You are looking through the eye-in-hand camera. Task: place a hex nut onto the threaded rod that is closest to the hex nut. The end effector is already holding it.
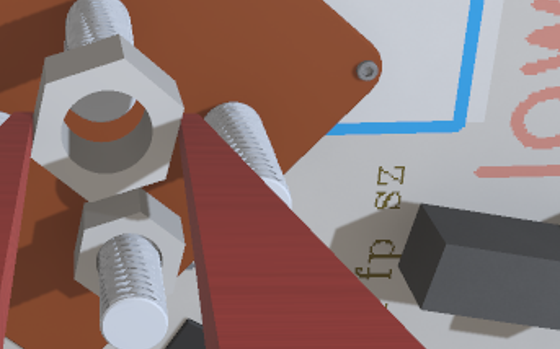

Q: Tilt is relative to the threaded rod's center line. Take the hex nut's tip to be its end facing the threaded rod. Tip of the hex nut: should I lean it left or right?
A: Right.
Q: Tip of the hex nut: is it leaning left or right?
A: Left.
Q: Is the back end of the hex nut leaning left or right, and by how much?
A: Right, 2°
